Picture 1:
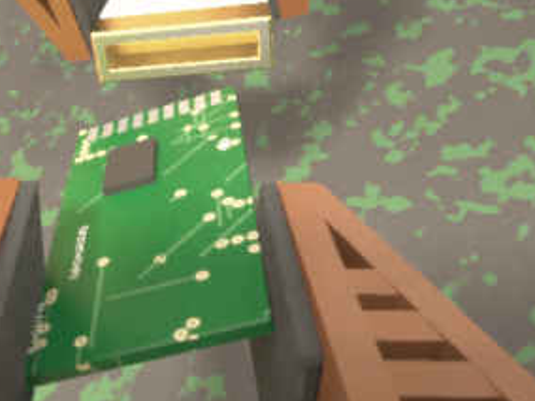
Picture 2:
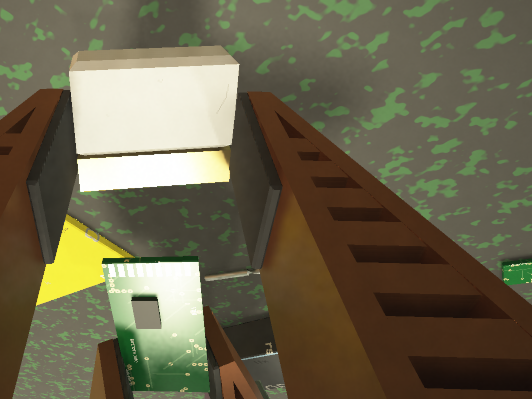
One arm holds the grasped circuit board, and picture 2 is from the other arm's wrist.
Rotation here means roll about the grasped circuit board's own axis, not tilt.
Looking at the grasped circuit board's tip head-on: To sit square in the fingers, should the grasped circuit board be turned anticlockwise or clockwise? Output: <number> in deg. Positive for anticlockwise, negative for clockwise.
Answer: +20
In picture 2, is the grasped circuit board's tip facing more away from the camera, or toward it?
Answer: toward
